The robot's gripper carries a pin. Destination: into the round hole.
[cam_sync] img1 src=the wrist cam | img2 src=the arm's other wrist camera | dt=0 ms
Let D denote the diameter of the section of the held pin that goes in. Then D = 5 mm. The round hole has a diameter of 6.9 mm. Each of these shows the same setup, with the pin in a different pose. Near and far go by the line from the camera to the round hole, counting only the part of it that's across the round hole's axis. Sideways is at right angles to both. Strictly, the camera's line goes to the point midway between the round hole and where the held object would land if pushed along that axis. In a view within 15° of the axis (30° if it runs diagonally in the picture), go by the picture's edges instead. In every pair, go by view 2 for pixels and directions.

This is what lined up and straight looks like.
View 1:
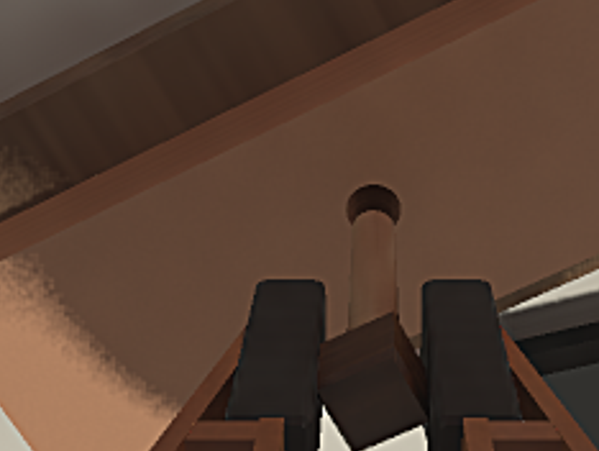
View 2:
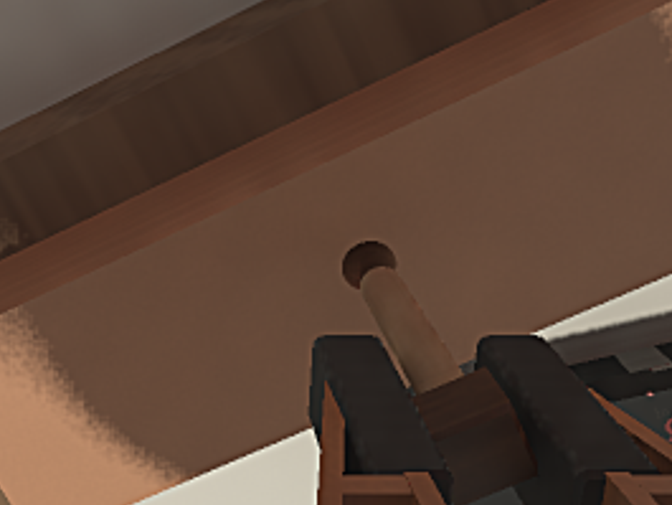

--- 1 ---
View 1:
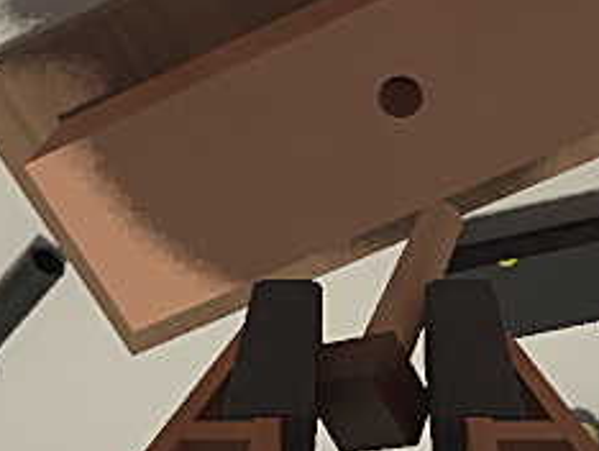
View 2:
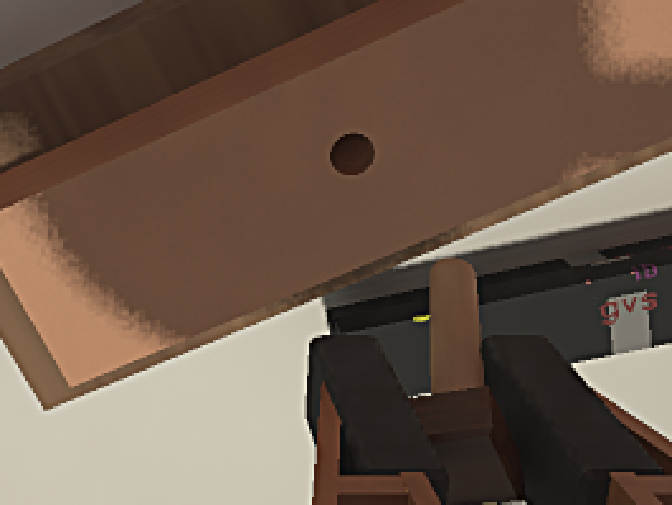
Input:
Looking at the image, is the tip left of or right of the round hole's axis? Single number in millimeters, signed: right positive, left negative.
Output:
+3.9
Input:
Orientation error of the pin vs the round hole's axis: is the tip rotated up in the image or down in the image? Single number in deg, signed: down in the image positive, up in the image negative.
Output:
-6.1
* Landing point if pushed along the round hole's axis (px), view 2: (376, 171)

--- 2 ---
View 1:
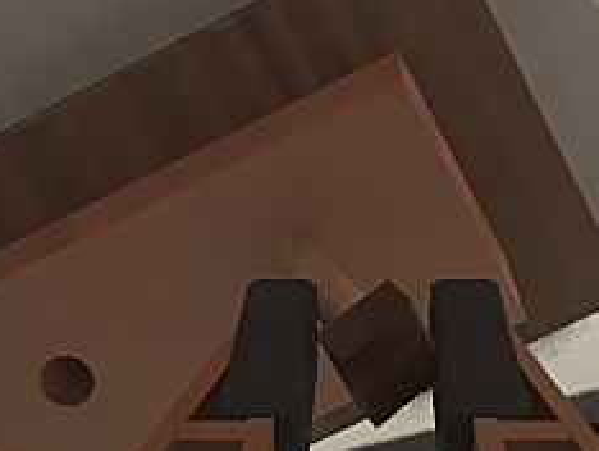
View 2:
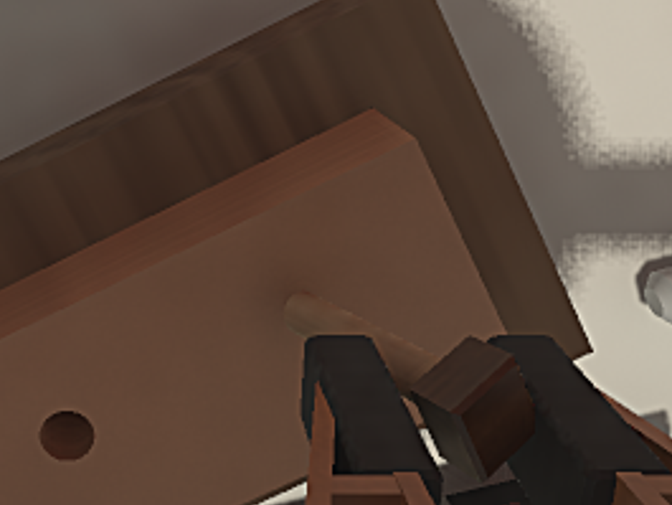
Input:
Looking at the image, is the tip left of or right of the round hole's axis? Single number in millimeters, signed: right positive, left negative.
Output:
+30.2
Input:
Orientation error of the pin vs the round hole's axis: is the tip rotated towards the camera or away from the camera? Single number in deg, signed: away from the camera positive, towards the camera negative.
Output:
+2.7
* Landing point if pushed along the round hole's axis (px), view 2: (298, 306)

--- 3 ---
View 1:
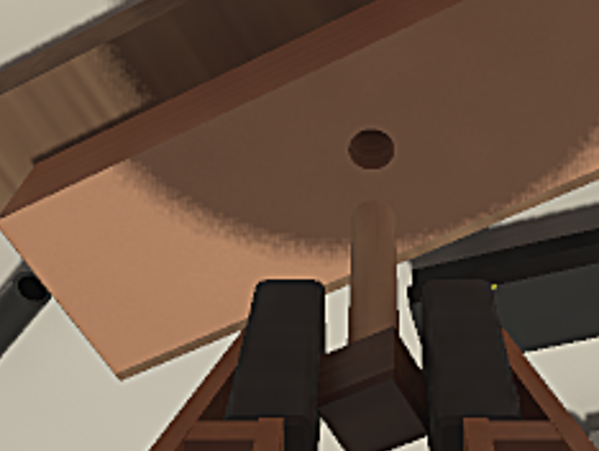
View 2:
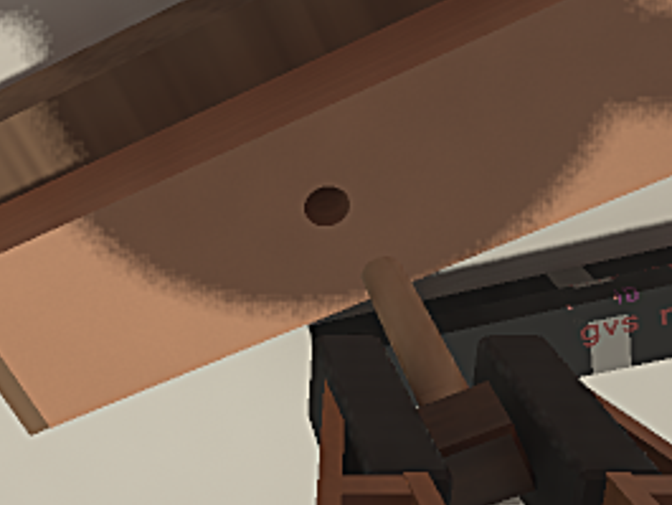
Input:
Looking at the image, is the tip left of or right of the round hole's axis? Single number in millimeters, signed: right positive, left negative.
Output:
+2.8
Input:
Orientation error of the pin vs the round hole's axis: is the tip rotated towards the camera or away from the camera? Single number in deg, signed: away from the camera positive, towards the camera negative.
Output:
0.0
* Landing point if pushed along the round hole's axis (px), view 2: (332, 173)

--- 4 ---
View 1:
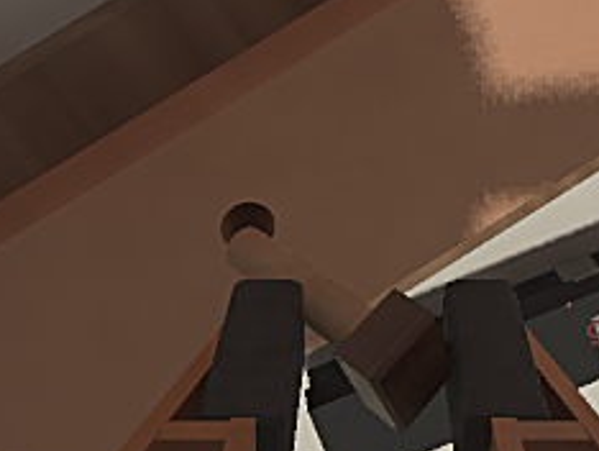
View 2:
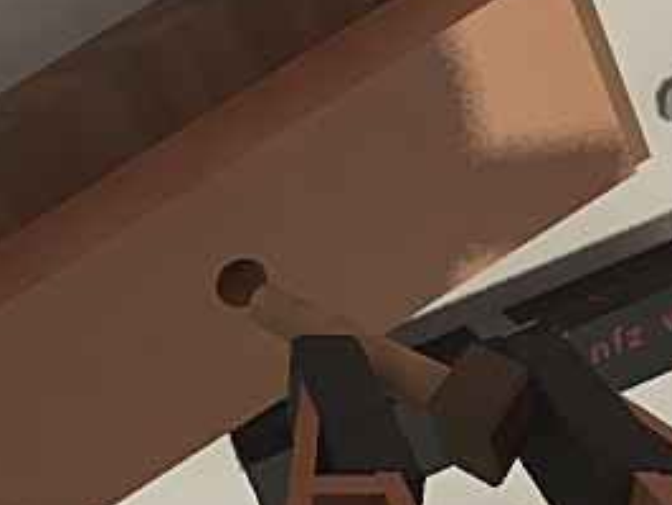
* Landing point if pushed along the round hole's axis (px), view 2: (237, 268)

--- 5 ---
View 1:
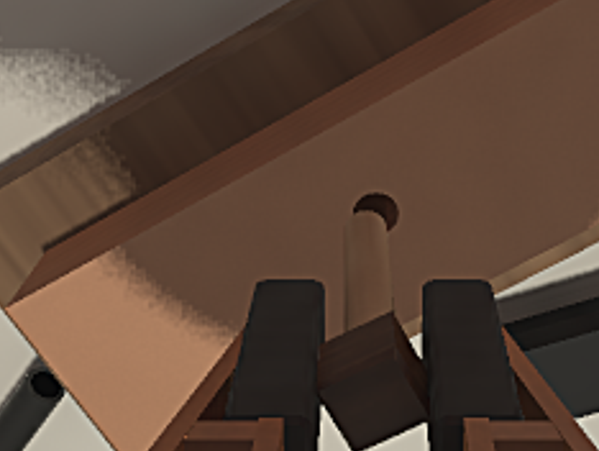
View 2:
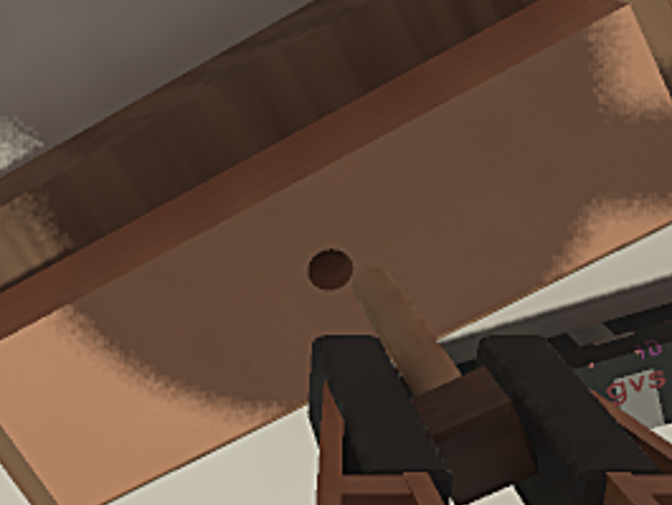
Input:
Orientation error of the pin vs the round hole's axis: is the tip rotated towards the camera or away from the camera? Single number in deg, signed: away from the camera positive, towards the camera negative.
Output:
-1.1
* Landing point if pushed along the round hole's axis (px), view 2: (326, 205)
